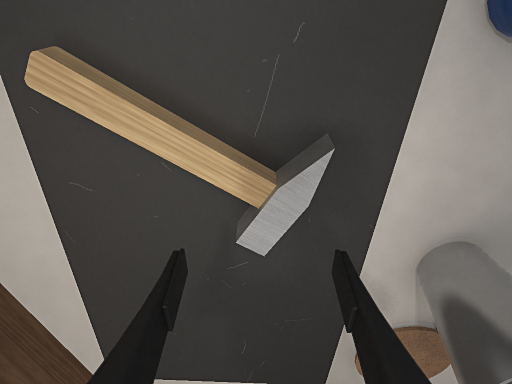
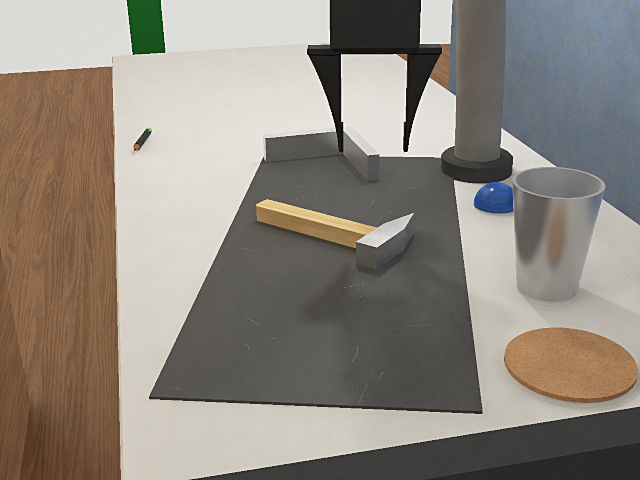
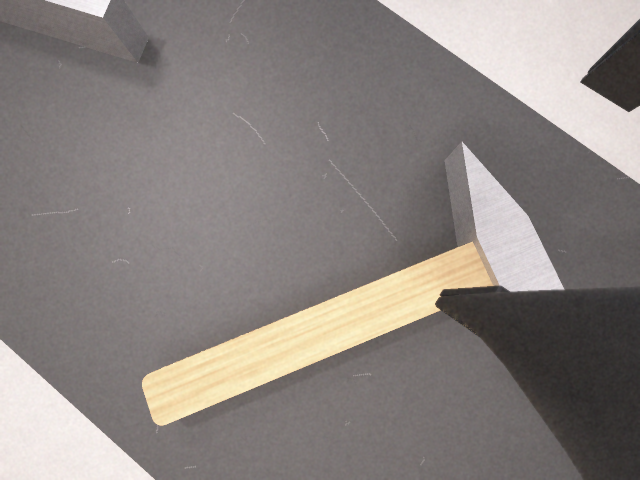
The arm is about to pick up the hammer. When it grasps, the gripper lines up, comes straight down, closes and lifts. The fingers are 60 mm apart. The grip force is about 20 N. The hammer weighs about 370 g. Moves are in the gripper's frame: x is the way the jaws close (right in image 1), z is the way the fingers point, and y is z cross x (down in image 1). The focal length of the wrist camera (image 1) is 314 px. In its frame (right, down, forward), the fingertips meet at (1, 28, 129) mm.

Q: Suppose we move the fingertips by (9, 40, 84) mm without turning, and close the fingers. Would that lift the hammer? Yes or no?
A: Yes

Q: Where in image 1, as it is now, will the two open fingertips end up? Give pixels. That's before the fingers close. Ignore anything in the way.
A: (229, 216) and (314, 217)
